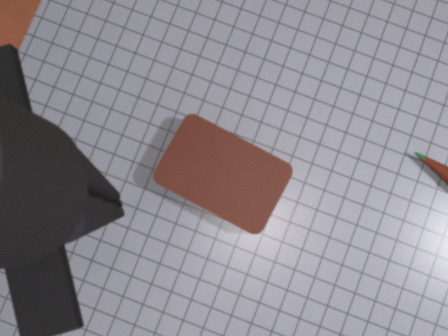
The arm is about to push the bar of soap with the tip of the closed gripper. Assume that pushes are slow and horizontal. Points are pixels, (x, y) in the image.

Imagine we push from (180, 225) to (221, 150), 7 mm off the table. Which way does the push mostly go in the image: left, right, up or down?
up

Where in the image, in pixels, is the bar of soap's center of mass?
(224, 175)

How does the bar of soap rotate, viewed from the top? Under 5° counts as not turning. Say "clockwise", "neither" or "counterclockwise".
clockwise
